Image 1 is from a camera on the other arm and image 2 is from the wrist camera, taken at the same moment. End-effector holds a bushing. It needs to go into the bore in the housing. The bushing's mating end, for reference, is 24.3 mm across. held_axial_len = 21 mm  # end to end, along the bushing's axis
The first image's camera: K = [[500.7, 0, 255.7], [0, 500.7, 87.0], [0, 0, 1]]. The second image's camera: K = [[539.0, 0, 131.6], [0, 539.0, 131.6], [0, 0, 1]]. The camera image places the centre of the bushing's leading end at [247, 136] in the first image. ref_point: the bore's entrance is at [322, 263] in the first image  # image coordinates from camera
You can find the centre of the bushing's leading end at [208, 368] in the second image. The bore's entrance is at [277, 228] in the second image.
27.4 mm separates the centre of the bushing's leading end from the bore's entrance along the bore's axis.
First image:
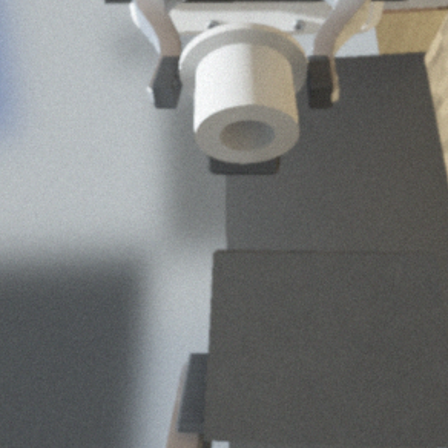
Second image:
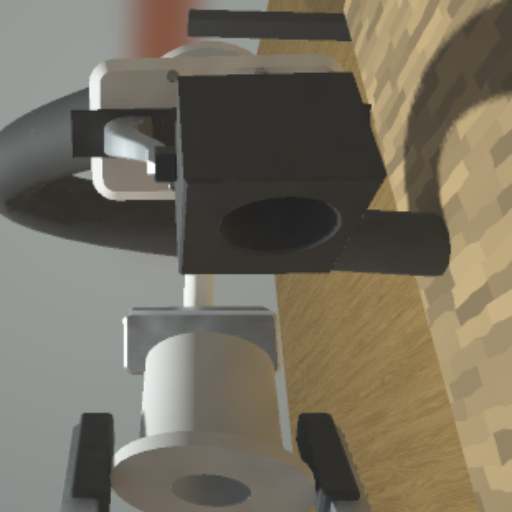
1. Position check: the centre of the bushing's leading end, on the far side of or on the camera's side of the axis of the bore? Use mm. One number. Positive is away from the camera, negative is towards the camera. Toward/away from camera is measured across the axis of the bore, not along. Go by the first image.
-4.3

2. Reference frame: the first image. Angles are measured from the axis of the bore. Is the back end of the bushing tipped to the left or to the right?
left

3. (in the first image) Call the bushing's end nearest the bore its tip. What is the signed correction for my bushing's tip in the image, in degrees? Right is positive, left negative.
-5°

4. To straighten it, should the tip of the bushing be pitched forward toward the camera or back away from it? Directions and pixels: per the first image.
The tip should be pitched back away from the camera.

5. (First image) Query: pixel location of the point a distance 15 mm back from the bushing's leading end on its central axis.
[244, 86]

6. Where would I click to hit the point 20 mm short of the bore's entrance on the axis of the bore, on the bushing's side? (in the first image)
[319, 172]

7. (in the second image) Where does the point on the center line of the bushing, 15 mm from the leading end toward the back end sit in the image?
[209, 452]

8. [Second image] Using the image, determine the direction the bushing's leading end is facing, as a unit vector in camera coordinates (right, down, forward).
[0.10, -0.61, 0.79]

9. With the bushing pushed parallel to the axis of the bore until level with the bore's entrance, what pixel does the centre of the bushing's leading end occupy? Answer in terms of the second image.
[199, 238]

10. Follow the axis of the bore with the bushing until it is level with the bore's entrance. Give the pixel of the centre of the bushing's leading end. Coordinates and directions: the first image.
[244, 260]
